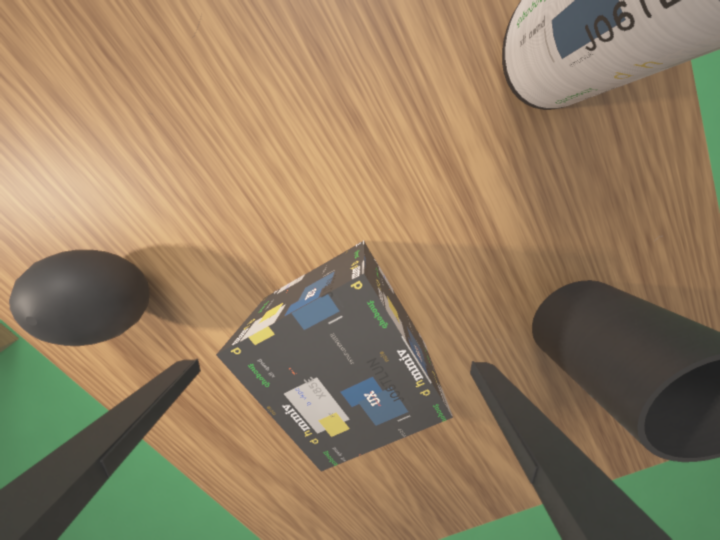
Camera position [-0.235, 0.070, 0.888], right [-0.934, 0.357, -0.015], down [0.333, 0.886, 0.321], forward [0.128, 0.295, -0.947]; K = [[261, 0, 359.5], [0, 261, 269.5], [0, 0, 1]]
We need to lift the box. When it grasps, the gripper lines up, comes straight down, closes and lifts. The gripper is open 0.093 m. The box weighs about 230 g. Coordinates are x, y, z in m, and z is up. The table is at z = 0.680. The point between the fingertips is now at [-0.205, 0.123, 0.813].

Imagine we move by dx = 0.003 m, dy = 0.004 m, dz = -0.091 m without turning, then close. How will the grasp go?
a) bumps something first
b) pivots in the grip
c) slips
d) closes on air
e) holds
c

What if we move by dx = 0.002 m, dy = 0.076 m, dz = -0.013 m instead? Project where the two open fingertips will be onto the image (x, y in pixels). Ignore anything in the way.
[297, 471] and [492, 473]

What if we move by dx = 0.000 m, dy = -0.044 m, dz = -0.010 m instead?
[146, 242] and [428, 242]

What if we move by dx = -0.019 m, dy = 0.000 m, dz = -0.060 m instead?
[293, 282] and [462, 283]

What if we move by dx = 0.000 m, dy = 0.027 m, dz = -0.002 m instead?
[240, 416] and [485, 419]
